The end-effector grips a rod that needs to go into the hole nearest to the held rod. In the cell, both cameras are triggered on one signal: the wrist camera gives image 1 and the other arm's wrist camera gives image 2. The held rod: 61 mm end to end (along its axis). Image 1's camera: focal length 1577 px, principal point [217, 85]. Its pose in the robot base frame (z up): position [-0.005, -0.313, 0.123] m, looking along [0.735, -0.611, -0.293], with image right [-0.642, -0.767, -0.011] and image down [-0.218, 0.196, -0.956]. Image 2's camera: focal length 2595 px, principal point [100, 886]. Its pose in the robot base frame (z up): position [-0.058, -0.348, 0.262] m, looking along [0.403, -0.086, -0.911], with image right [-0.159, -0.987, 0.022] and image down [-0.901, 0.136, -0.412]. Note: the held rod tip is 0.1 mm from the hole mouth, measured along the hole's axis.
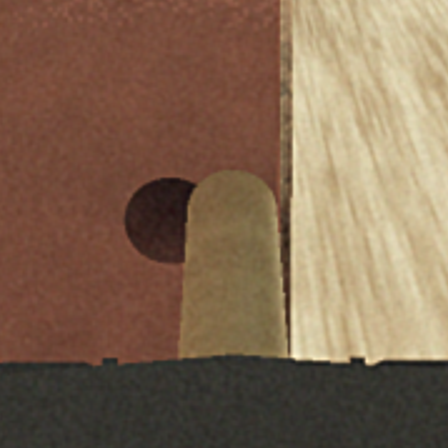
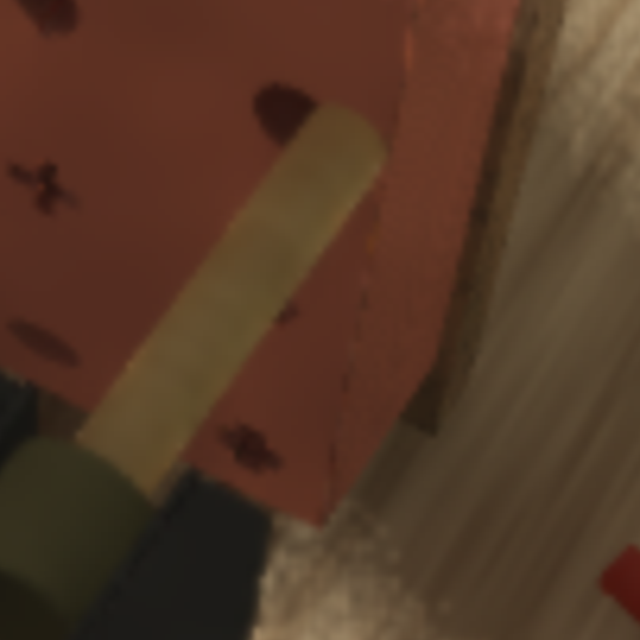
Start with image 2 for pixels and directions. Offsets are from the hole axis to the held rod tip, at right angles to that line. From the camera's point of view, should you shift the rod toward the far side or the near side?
The far side

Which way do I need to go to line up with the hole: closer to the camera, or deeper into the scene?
Deeper into the scene.

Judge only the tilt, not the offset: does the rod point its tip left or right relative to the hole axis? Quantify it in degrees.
0°
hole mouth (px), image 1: [170, 221]
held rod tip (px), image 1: [232, 211]
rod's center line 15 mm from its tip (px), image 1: [232, 277]
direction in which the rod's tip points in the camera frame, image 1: [0.01, -0.29, 0.96]
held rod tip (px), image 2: [346, 140]
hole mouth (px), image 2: [293, 120]
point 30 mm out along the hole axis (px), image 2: [131, 341]
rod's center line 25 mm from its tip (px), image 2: [214, 325]
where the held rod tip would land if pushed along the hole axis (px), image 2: [347, 139]
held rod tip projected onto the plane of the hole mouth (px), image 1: [232, 210]
